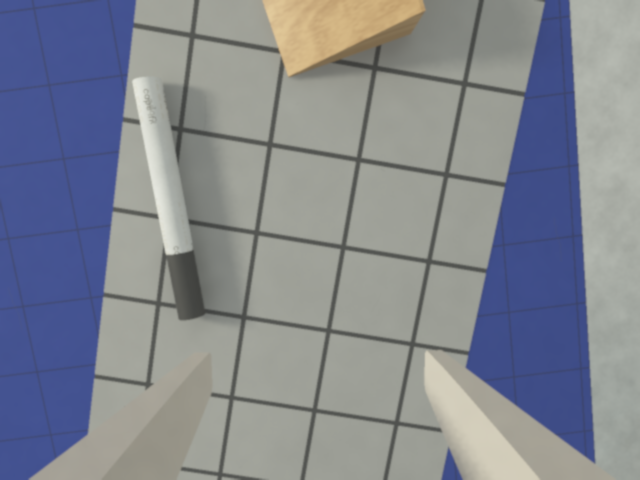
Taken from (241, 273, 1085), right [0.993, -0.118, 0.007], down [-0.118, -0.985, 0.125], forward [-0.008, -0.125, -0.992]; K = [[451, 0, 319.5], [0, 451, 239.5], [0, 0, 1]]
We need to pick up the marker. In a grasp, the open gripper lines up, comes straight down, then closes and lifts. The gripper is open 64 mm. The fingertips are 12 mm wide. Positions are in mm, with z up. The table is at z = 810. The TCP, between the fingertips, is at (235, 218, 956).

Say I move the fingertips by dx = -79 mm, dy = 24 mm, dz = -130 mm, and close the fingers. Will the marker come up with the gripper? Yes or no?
No
